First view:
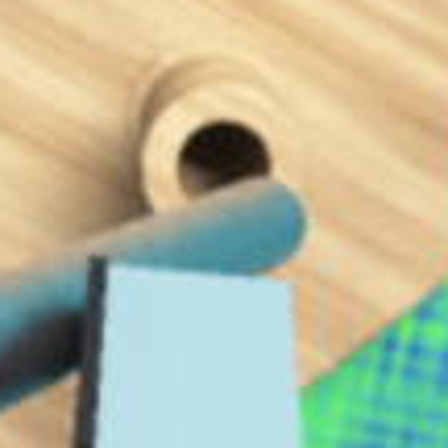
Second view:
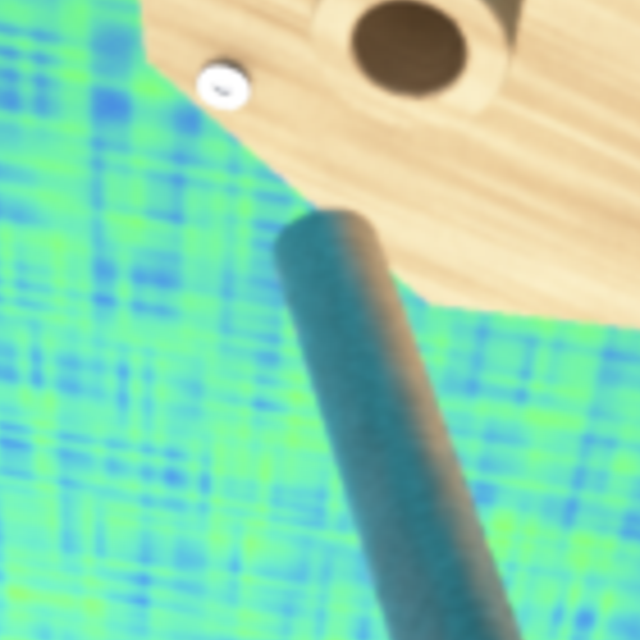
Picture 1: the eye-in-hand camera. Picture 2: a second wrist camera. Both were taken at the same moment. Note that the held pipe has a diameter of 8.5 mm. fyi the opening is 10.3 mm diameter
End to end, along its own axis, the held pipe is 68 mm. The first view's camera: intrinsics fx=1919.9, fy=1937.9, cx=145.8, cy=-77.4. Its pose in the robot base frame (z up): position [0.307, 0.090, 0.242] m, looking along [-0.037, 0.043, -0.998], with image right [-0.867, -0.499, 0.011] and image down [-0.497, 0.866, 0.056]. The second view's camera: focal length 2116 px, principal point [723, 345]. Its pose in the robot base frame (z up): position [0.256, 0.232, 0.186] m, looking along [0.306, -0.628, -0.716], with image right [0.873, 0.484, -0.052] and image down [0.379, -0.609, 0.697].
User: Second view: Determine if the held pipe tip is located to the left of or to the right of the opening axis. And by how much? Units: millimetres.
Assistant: left, 2.4 mm
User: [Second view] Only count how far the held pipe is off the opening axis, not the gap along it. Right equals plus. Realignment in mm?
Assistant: 2.4 mm
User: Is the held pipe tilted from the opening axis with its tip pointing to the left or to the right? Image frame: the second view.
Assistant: left
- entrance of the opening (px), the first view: [223, 169]
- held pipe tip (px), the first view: [263, 222]
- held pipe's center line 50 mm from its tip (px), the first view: [34, 324]
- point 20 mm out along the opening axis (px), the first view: [233, 206]
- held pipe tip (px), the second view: [325, 248]
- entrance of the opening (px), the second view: [409, 49]
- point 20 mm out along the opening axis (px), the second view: [370, 196]
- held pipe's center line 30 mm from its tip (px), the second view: [419, 531]
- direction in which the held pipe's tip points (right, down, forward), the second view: [-0.34, -0.69, 0.64]
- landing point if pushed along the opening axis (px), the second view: [381, 47]
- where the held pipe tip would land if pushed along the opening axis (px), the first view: [245, 170]
